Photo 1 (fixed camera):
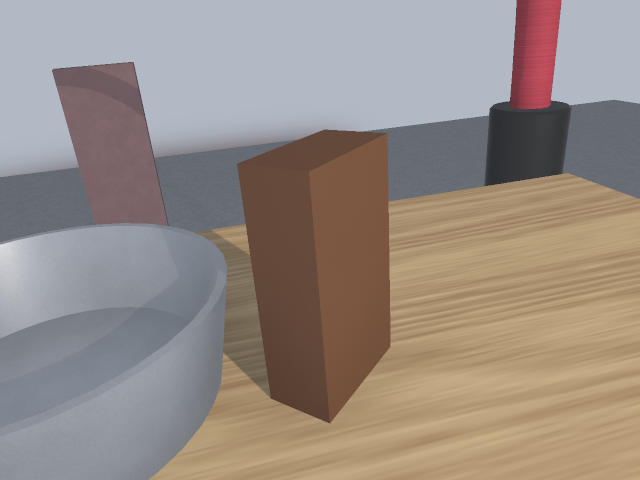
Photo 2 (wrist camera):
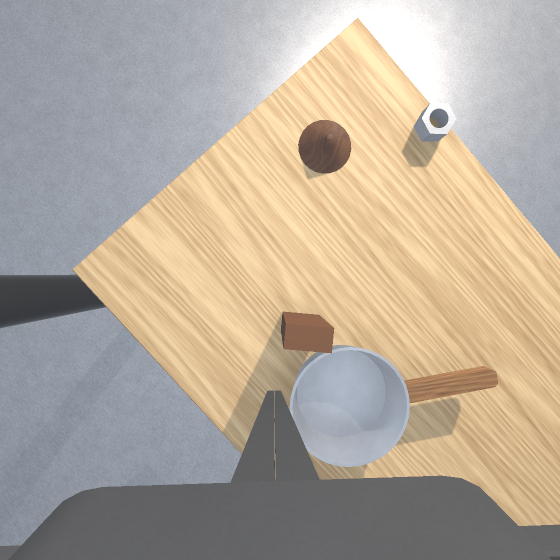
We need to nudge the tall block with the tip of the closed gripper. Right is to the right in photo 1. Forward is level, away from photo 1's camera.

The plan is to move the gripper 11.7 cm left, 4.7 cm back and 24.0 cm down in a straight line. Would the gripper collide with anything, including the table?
Yes.
